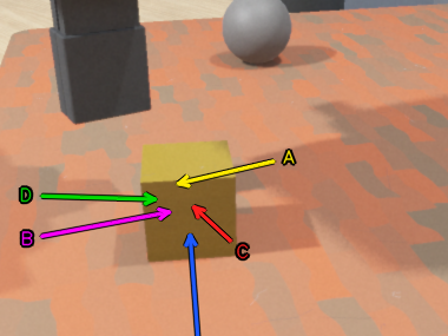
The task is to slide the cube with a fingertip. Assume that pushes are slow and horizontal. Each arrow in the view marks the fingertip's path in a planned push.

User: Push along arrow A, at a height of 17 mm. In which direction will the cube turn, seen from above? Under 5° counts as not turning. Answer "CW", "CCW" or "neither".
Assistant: CCW
